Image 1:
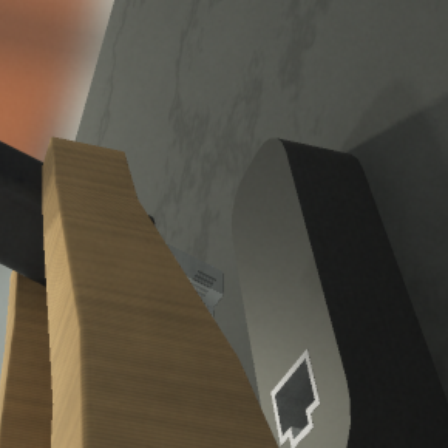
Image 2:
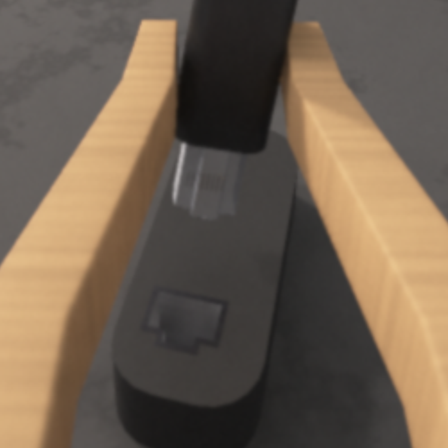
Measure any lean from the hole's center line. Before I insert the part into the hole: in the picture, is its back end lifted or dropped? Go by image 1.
Lifted
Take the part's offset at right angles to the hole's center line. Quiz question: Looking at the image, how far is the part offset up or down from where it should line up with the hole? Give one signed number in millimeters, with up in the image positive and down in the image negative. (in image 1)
+12.2 mm
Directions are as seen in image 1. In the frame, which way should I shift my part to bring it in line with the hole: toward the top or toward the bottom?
bottom
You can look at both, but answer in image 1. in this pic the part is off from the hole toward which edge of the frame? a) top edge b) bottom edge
a
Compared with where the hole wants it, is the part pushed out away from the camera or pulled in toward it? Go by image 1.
Pushed out
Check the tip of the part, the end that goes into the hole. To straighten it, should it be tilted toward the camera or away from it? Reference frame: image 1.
Away from it
